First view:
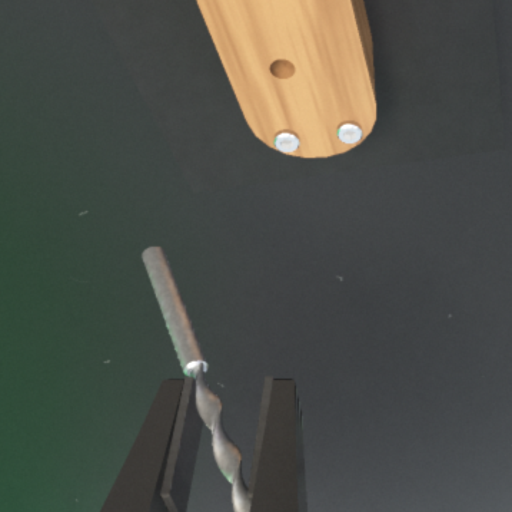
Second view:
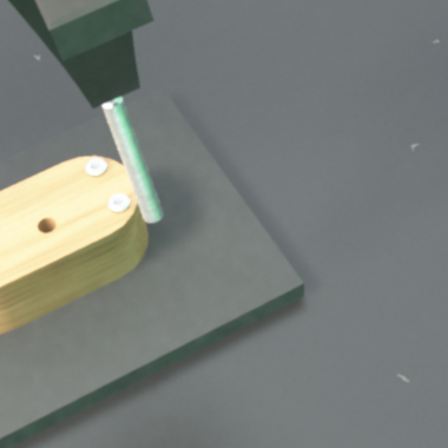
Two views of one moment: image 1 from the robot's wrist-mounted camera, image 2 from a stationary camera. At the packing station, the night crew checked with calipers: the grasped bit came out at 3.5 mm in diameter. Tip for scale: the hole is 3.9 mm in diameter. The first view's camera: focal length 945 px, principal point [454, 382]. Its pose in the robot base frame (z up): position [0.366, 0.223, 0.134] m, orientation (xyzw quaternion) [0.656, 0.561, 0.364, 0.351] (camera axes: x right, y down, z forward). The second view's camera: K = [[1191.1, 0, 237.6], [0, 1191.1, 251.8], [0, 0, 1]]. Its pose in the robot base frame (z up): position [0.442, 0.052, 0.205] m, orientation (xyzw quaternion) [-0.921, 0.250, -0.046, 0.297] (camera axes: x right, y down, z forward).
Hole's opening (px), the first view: [282, 69]
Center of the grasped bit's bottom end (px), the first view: [153, 253]
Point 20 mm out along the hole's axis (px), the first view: [281, 168]
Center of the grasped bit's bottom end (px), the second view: [154, 218]
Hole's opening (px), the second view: [46, 225]
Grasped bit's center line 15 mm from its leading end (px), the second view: [128, 147]
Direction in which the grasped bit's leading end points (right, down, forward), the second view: [0.24, 0.77, 0.59]
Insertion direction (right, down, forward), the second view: [0.06, 0.57, 0.82]
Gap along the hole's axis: 20.4 mm
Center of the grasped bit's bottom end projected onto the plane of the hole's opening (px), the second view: [167, 282]
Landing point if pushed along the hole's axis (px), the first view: [161, 155]
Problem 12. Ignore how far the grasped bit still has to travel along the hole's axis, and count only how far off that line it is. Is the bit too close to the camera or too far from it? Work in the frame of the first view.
Too far
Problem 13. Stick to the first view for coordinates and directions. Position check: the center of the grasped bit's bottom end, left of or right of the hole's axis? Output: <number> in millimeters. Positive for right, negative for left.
-17.9
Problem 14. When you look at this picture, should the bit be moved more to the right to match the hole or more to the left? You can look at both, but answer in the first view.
right
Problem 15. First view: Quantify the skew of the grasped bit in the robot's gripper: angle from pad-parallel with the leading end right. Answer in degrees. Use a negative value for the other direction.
-25
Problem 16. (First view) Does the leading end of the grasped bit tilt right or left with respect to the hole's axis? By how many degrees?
18° left
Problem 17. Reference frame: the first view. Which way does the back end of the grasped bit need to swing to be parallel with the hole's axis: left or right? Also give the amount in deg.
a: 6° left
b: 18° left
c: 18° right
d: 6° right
b
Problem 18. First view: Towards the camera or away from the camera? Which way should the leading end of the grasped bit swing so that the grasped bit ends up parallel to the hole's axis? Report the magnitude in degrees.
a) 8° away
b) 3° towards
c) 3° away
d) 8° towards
d
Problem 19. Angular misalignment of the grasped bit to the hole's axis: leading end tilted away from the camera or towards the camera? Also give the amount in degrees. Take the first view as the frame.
8° away
